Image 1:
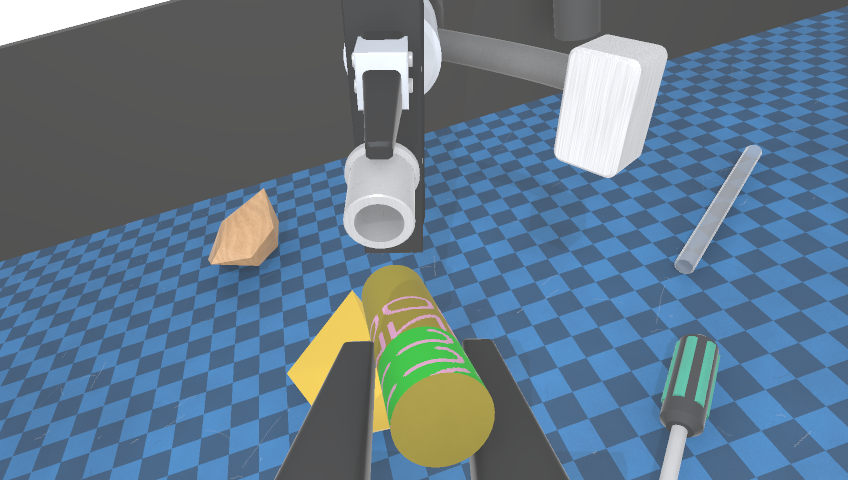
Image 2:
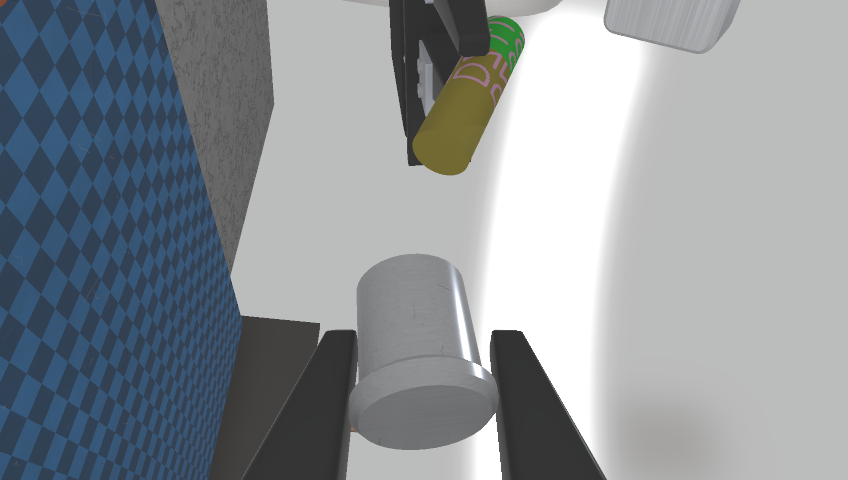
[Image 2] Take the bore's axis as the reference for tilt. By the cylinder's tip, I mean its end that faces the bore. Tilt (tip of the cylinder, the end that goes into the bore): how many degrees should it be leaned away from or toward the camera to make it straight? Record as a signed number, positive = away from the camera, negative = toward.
-7°
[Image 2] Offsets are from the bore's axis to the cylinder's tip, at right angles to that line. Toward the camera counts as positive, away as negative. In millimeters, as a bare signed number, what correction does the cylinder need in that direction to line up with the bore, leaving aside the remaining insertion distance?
-3.5
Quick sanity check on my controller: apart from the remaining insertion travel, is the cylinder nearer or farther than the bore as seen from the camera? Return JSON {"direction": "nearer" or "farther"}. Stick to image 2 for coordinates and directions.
{"direction": "nearer"}
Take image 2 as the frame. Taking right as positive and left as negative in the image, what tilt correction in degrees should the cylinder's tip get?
29°
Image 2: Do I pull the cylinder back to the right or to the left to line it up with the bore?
left
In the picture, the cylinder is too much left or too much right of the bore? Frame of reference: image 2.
Too much right
